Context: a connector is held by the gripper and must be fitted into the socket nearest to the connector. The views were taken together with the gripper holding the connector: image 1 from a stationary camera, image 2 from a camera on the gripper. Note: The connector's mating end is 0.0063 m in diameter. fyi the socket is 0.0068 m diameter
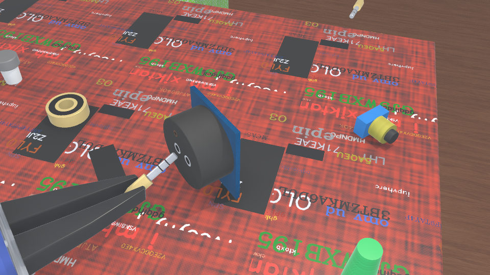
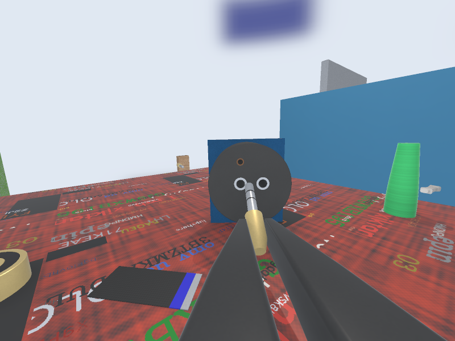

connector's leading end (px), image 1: x=175, y=154
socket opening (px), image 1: x=177, y=148
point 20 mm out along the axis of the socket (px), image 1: x=156, y=157
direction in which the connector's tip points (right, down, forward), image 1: [0.74, -0.66, 0.09]
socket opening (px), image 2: x=240, y=183
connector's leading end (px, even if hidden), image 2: x=248, y=185
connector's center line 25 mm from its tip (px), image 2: x=252, y=209
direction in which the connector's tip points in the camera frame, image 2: [-0.01, -0.57, 0.82]
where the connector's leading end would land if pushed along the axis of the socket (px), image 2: x=248, y=183
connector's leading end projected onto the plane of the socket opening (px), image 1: x=180, y=152

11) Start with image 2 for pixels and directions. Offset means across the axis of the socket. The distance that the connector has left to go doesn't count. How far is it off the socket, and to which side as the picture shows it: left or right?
6 mm to the right

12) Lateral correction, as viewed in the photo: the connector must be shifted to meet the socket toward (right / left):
Left

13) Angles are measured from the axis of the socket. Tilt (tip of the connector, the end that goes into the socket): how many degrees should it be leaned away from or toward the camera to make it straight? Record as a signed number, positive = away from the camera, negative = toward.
24°

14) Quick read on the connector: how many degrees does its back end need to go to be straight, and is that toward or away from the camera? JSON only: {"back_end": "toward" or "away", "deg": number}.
{"back_end": "toward", "deg": 24}

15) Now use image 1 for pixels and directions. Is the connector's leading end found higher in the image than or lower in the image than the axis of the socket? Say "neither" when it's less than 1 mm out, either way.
lower

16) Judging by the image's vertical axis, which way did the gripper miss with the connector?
Down
